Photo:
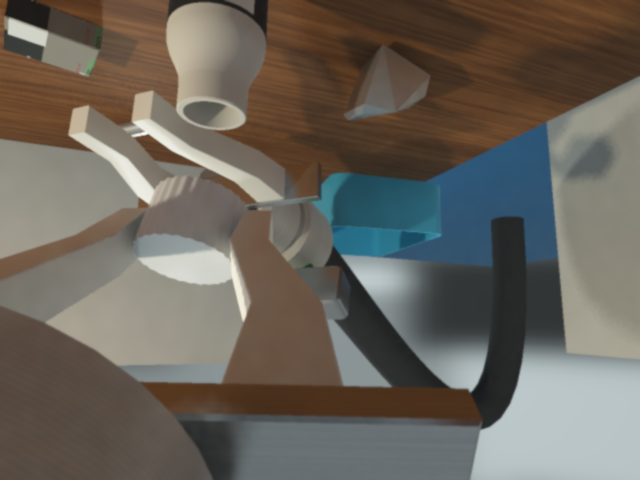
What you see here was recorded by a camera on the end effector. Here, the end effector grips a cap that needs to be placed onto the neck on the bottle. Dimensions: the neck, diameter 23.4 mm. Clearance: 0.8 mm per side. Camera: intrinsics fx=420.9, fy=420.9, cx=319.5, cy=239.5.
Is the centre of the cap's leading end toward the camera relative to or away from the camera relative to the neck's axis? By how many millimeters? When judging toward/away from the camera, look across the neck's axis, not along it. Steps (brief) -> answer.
Leading end at (202, 206), neck at (212, 115)
Gap along the axis ≈ 33.6 mm
Pushed straight on, it lands at (210, 108)
Its miss has a component of 6.7 px toward the camera
Scale that way ≈ 1.37 px/mm
Offset = 6.7 / 1.37 = 4.9 mm
Answer: 4.9 mm toward
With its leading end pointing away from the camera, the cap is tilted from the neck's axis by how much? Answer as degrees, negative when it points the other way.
19
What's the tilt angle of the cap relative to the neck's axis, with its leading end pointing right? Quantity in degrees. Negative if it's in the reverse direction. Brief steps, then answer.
Leading end at (202, 206)
10 mm back along its center line: (194, 233)
If it were straight, that would be at (200, 237)
The difference has a component of 6.7 px left
At about 3.39 px/mm, that's 6.7 / 3.39 = 2.0 mm
Its back end leans asin(2.0 / 10) = 12° that way, so its leading end points right
Answer: 12
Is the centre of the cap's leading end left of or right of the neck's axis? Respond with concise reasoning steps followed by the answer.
Leading end at (202, 206), neck at (212, 115)
Gap along the axis ≈ 33.6 mm
Pushed straight on, it lands at (210, 108)
Its miss has a component of 2.6 px left
Scale that way ≈ 3.1 px/mm
Offset = 2.6 / 3.1 = 0.8 mm
Answer: left
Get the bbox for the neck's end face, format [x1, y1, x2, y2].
[177, 98, 245, 129]
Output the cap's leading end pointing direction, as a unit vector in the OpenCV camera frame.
[0.12, -0.84, 0.53]
